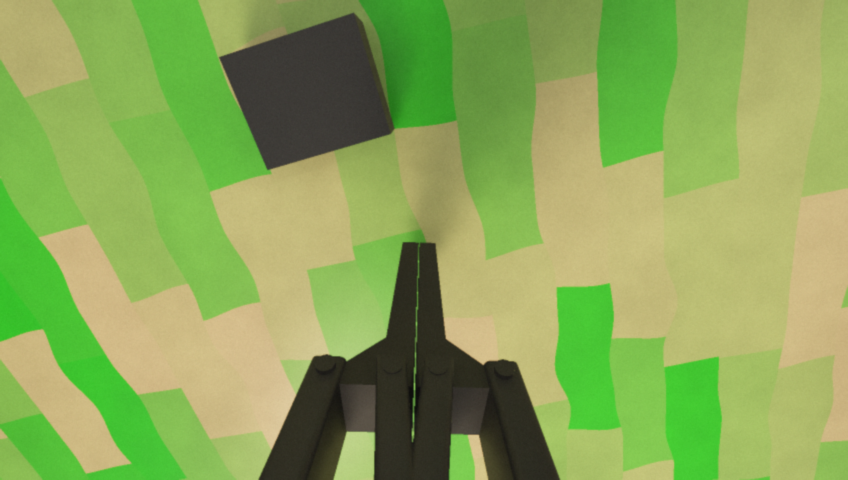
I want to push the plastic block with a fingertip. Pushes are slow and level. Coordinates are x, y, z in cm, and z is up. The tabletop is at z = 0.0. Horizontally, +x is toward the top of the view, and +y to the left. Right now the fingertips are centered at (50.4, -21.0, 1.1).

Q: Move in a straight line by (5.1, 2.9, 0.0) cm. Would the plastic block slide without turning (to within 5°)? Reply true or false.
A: true

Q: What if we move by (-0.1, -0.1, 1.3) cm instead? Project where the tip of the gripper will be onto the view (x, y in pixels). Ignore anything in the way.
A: (420, 285)

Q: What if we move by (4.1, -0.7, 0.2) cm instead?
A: (438, 148)

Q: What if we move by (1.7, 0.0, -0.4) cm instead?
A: (418, 216)
